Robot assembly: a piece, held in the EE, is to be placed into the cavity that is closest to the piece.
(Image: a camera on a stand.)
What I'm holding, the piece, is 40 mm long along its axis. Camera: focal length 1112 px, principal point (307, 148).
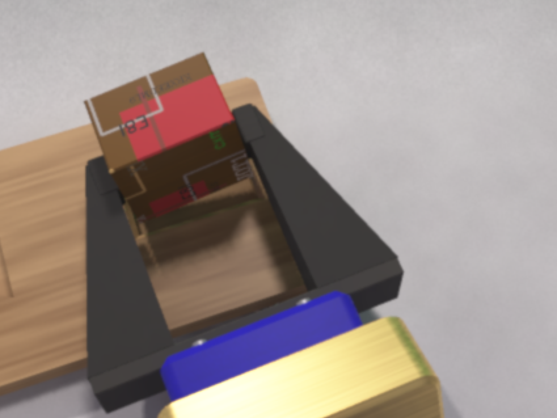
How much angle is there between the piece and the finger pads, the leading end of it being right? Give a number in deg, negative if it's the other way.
6

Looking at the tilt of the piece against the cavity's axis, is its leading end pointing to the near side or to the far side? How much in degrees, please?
3° to the near side

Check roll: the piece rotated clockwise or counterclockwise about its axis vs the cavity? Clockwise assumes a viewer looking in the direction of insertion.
Counterclockwise

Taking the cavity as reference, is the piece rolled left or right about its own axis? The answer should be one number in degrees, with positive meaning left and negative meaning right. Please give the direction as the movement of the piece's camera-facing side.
-3

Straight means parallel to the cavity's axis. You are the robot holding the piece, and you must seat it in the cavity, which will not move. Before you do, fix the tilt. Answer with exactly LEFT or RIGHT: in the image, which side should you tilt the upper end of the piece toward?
RIGHT

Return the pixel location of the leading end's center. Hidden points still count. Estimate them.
(183, 166)

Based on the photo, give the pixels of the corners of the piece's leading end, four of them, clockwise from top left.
(117, 157), (223, 112), (252, 175), (141, 222)

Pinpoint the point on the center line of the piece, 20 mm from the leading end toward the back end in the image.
(171, 139)

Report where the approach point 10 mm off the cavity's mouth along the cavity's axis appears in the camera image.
(183, 164)

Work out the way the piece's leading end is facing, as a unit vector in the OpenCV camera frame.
[0.12, 0.48, 0.87]

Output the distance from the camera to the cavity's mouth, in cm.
40.8 cm

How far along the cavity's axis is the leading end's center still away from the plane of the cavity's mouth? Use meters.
0.007 m

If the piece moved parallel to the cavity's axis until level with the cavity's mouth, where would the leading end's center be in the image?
(185, 175)

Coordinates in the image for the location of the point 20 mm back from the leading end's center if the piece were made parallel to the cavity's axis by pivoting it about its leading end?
(178, 140)
